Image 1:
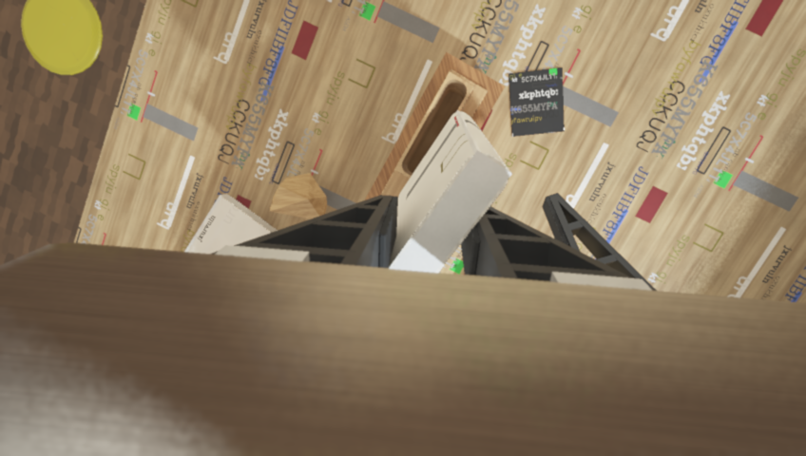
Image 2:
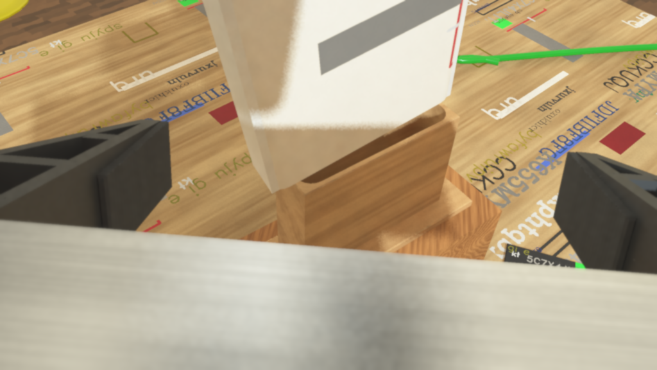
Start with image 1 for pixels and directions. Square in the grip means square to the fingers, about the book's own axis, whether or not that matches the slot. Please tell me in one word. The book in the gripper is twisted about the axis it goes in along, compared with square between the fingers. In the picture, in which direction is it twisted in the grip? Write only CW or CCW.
CW

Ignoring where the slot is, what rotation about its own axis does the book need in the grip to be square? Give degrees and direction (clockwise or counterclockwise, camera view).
30° counterclockwise

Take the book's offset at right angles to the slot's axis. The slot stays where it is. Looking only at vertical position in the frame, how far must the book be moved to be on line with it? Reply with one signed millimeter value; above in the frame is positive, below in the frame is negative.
+22.4 mm

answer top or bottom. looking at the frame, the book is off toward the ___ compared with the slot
bottom

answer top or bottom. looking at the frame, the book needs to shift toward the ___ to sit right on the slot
top

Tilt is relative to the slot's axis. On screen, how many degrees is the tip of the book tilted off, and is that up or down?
13°, up

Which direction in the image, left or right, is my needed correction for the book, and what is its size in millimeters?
Left, 1.3 mm

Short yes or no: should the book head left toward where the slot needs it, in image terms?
Yes

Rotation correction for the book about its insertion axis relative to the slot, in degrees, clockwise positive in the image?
-4
